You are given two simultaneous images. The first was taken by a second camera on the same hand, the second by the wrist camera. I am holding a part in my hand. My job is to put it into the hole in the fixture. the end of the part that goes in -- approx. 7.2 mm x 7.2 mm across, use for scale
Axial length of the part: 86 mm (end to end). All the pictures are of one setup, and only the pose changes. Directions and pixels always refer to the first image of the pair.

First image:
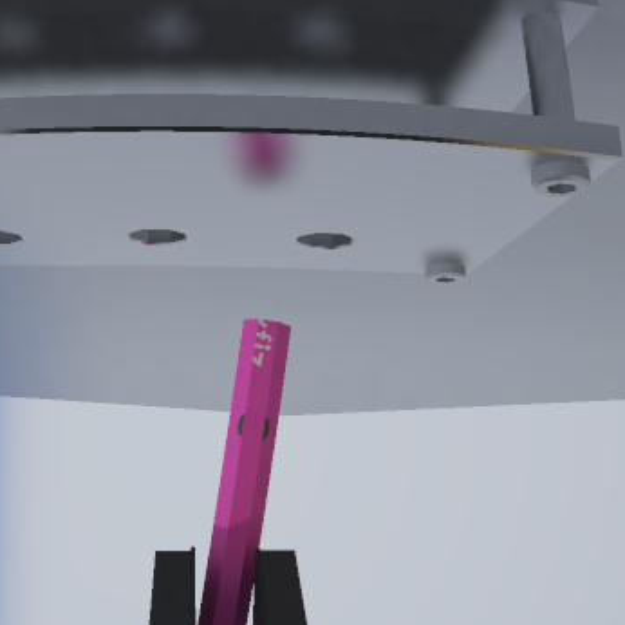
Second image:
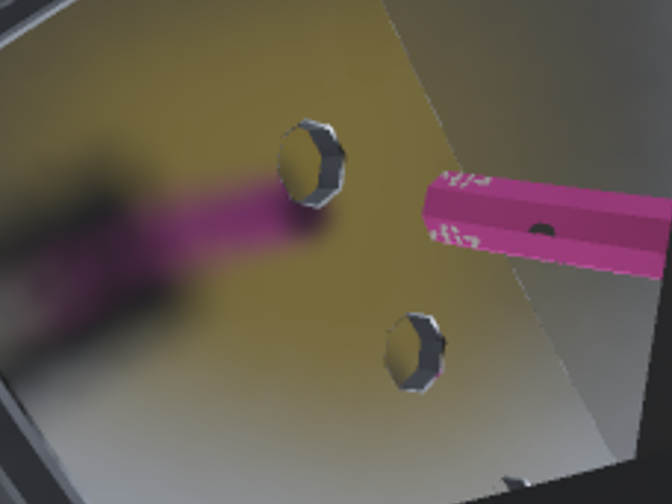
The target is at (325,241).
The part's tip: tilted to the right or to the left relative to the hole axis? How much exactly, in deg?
7.1 degrees right

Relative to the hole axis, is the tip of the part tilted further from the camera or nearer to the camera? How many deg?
1.5 degrees further
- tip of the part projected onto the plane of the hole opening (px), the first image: (267,246)
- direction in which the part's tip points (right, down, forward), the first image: [0.15, -0.99, 0.05]

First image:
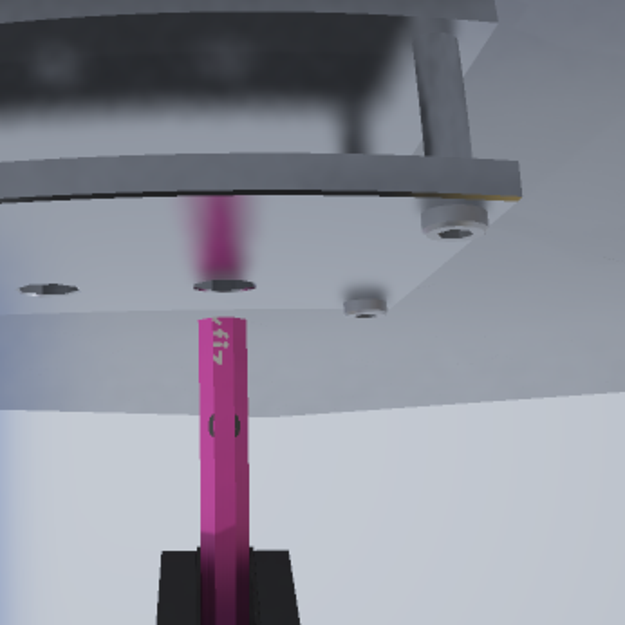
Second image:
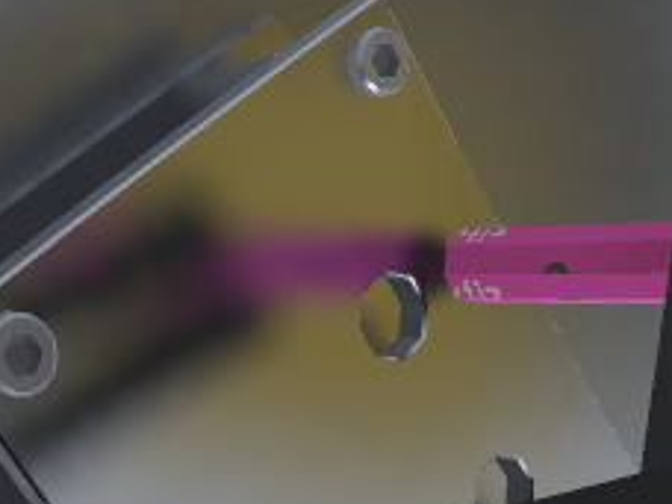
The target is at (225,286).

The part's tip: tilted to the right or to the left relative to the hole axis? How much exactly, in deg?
0.0 degrees

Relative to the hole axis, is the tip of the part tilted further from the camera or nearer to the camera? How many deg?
0.0 degrees
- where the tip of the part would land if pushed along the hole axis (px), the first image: (221,299)
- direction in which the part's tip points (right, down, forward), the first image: [-0.01, -1.00, 0.04]

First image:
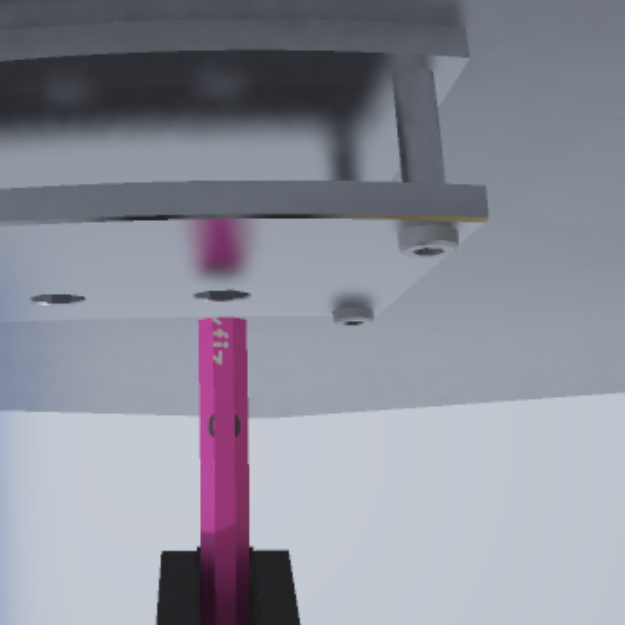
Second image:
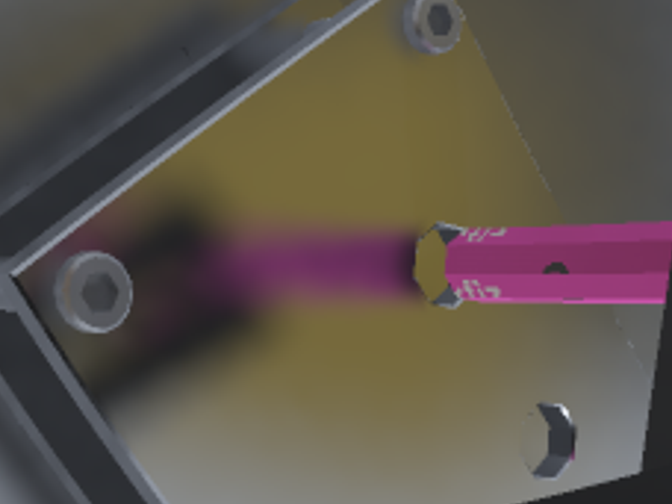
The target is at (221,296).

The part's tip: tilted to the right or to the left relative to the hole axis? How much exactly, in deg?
0.0 degrees

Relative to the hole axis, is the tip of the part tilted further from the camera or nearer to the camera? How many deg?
0.0 degrees
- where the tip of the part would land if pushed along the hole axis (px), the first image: (221,296)
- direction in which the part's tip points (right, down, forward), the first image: [-0.01, -1.00, 0.04]

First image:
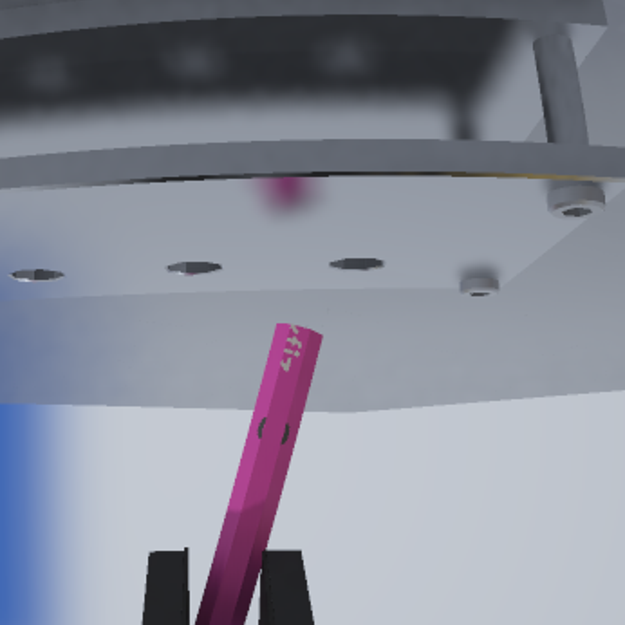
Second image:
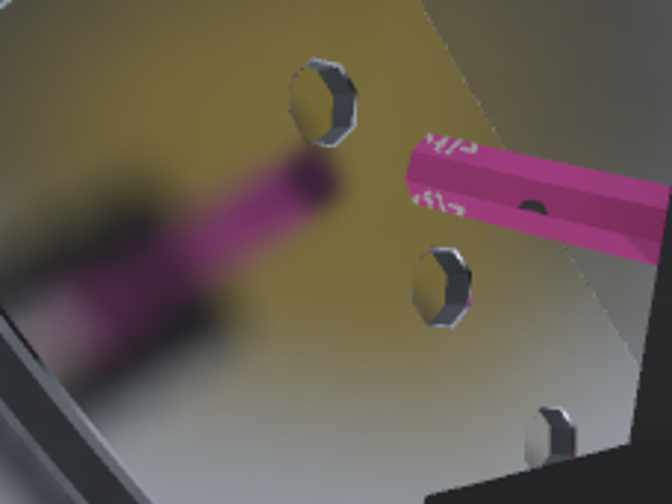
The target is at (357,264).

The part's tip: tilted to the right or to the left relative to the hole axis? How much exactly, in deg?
15.7 degrees right
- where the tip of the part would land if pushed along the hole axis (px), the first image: (297,265)
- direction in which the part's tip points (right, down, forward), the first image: [0.26, -0.96, 0.02]

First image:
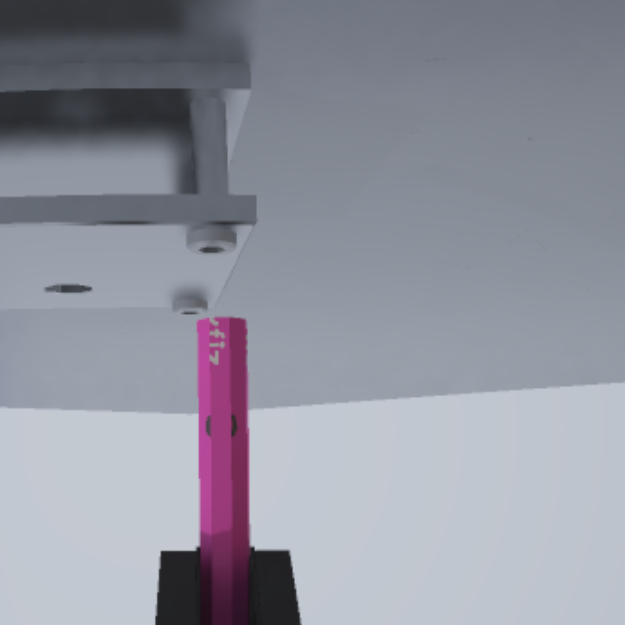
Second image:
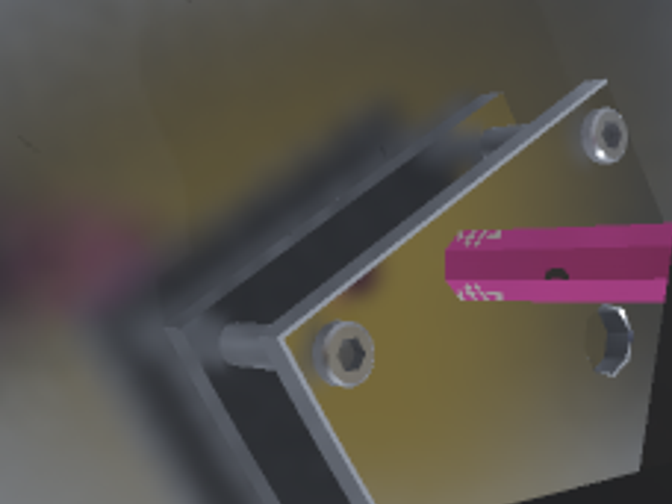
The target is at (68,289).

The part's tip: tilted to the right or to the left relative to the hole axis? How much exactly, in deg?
0.0 degrees

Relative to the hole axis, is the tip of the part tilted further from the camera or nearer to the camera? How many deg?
0.0 degrees
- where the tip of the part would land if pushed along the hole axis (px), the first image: (220,258)
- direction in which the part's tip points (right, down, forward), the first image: [-0.01, -1.00, 0.04]
